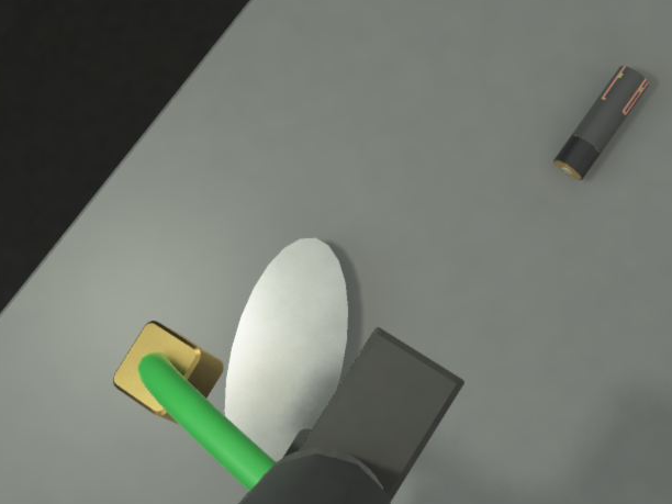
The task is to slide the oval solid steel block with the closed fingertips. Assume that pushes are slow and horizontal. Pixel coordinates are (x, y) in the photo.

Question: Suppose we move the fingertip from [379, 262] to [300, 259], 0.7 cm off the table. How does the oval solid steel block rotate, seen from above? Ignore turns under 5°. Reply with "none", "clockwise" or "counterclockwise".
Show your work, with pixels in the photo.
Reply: In the photo, it goes mostly left.
The center of mass is at [287, 360].
The push's line passes above the center of mass.
Pushing left, above the center of mass, turns it counterclockwise.
Answer: counterclockwise
